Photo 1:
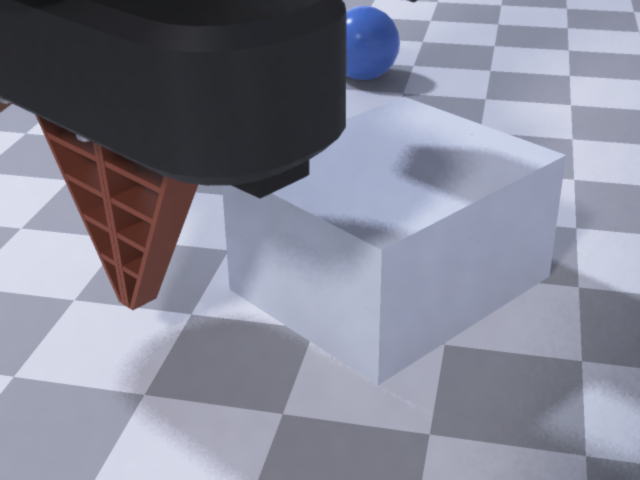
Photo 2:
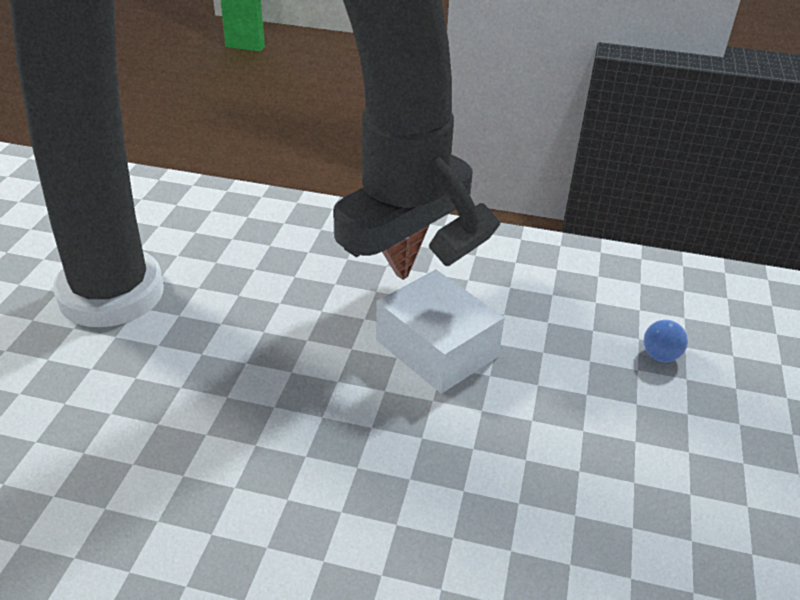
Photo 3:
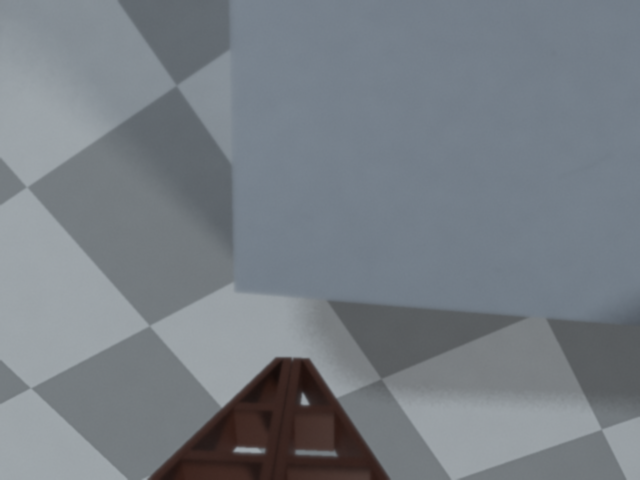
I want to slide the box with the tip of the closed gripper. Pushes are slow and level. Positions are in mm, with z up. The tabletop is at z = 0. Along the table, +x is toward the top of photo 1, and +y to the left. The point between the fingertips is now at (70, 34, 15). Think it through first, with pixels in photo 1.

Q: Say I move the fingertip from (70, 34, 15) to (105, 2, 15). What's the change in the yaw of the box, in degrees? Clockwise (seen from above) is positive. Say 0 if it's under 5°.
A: Center of mass: (392, 224)
Path: (137, 300) to (258, 238)
Looking along the push, its line passes 33 mm left of the center of mass.
Pushing on the left turns it clockwise.
Answer: 8
